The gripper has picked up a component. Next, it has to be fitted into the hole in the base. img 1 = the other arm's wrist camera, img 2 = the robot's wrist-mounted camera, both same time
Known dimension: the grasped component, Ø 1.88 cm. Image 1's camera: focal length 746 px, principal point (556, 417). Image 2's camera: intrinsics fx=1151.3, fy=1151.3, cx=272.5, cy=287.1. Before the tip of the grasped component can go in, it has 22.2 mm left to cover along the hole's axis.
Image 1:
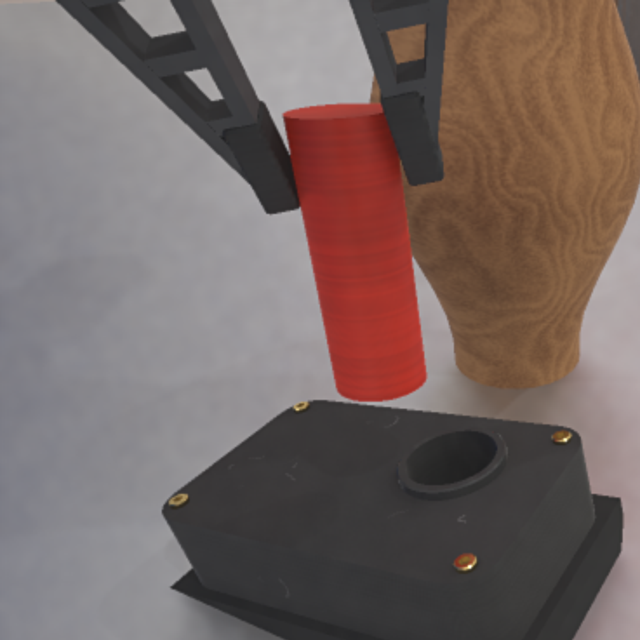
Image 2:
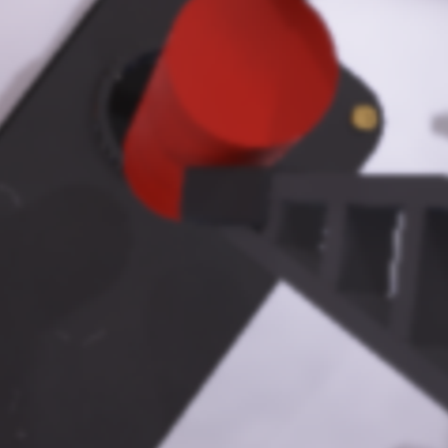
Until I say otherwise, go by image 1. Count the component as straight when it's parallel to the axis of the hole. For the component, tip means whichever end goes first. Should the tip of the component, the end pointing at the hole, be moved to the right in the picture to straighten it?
Yes
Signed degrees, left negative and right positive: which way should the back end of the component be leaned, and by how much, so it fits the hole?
-8.4°
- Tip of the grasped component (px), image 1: (381, 380)
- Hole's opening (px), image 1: (451, 456)
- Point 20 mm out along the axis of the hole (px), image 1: (428, 379)
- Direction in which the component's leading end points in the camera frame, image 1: [0.03, 0.86, 0.50]
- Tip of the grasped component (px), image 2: (185, 159)
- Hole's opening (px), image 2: (170, 111)
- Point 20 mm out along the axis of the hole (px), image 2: (185, 99)
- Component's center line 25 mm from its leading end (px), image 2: (212, 121)
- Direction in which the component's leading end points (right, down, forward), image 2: [-0.22, 0.09, 0.97]
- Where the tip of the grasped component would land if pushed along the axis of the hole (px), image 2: (167, 166)
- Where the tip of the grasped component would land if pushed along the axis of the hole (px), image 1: (410, 466)
